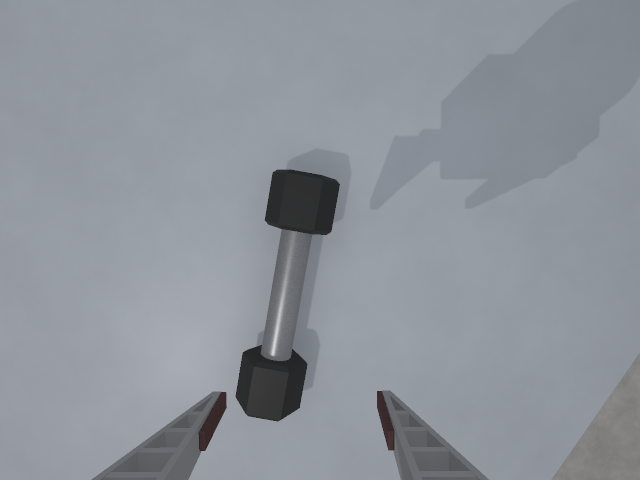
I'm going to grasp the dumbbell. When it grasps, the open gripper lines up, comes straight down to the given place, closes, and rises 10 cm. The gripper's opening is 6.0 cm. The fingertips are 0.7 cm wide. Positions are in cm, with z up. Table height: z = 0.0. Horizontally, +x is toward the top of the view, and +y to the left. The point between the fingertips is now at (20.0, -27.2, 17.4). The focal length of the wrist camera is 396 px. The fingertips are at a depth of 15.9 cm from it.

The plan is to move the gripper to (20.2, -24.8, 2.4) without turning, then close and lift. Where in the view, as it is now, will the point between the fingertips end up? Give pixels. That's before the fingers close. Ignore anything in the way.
(281, 304)

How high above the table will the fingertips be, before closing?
2.4 cm

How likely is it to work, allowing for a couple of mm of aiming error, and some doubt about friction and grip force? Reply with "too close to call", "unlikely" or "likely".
too close to call
